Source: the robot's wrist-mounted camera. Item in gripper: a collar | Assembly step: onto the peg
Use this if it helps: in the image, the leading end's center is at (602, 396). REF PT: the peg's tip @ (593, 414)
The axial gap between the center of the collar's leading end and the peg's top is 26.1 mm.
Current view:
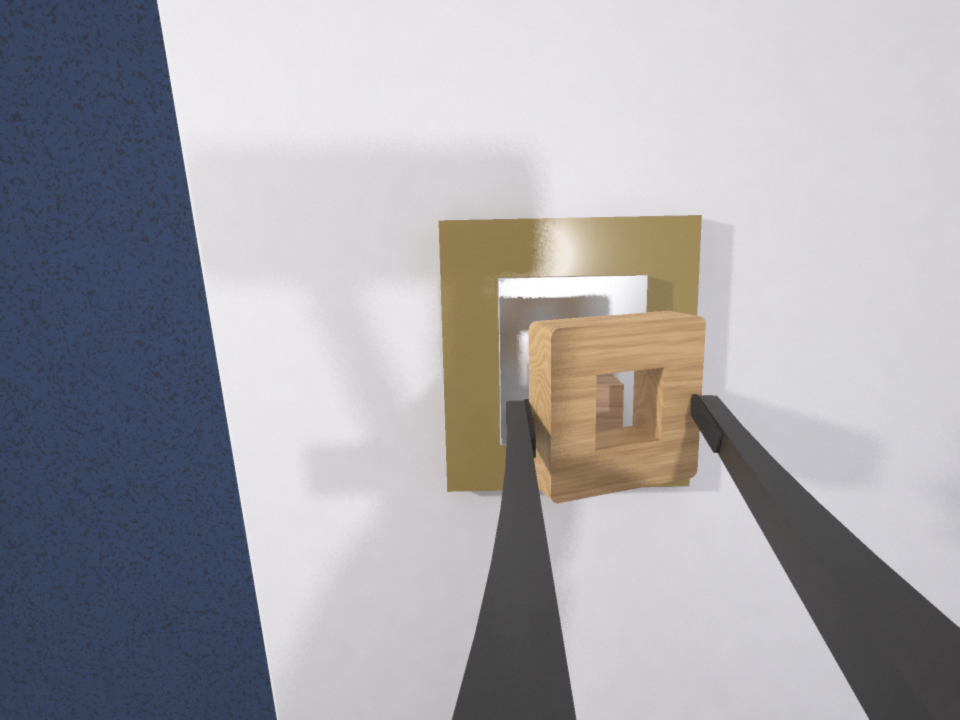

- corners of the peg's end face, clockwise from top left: (563, 386), (623, 384), (622, 442), (563, 443)
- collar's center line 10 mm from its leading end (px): (621, 404)
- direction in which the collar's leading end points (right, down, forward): [-0.34, -0.19, 0.92]
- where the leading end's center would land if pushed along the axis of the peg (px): (586, 377)
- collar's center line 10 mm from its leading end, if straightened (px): (610, 404)

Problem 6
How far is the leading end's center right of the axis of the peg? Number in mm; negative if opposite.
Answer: -2.7

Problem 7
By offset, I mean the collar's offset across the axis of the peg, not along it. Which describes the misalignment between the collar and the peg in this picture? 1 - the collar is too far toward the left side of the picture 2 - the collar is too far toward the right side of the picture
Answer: 1

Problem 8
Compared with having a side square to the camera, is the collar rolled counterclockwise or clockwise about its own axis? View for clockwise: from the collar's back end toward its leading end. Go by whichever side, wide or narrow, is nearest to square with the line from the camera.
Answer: counterclockwise

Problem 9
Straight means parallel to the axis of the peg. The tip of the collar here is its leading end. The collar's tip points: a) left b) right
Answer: a

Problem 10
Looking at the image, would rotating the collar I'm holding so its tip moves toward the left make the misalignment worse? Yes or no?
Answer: Yes

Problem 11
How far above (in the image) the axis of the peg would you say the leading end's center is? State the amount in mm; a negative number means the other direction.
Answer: 13.0

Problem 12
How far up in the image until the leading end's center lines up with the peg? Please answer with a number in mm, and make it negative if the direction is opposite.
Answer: -13.0
